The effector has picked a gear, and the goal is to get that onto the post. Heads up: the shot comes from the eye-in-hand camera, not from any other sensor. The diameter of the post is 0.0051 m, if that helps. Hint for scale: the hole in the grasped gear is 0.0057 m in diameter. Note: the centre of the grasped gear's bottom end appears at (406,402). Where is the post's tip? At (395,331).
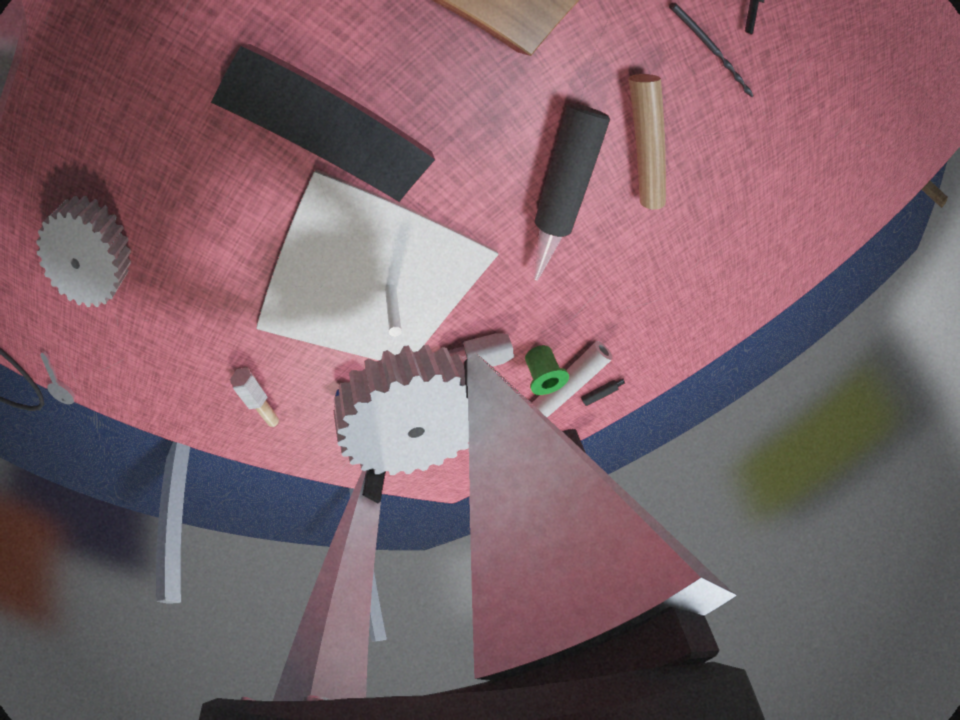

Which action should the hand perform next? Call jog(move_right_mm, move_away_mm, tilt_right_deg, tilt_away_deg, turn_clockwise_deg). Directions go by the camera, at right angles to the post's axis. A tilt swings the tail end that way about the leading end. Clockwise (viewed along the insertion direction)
jog(-0.8, 0.7, -7, 8, 0)
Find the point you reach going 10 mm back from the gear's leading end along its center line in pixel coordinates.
(413,425)
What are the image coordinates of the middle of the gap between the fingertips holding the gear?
(421,416)
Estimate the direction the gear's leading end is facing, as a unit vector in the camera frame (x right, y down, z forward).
[-0.35, -0.66, 0.67]
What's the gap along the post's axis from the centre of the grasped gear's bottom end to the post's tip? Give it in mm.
33.5 mm
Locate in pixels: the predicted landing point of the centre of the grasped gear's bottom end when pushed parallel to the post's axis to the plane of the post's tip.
(397,330)
